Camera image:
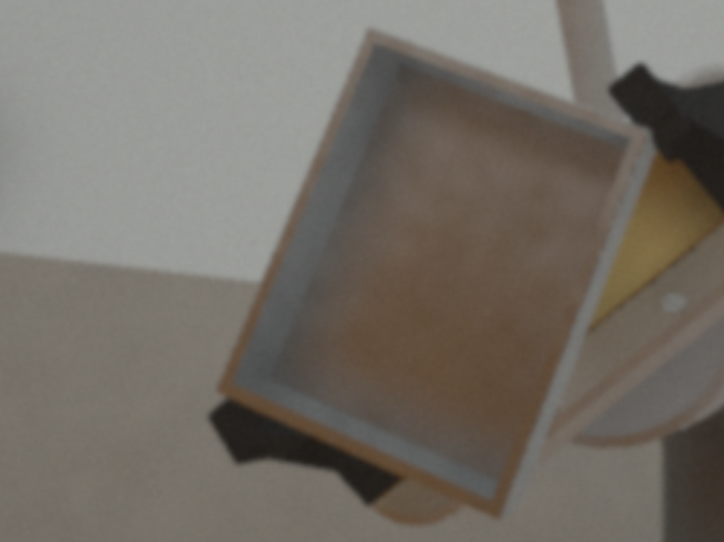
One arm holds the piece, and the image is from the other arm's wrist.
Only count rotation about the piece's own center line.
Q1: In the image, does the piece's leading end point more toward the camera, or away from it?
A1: Toward
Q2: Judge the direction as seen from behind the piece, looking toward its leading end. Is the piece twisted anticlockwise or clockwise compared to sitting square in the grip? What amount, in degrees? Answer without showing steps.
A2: 30.4 degrees clockwise
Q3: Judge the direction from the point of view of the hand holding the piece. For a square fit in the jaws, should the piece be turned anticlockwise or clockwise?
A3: Anticlockwise
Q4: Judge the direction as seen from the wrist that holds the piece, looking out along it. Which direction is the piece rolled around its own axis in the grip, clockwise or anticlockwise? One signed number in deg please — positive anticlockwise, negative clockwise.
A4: -30.4
